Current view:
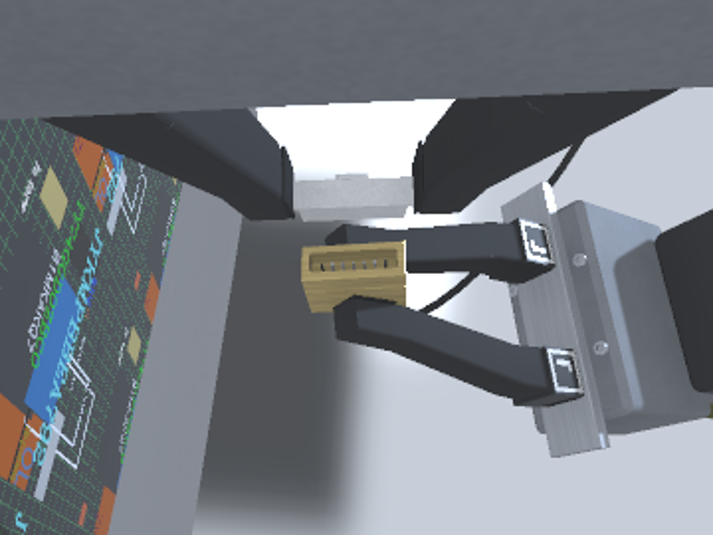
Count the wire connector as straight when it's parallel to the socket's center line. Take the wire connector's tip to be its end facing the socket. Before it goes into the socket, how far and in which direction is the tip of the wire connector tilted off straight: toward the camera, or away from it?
20° away from the camera
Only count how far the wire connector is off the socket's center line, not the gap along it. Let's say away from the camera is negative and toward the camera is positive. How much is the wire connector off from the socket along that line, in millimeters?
+2.5 mm
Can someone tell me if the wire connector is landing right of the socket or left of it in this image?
It's landing right of it.
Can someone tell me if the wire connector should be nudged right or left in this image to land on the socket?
It should be nudged left.
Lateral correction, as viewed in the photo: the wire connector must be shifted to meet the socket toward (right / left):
Left
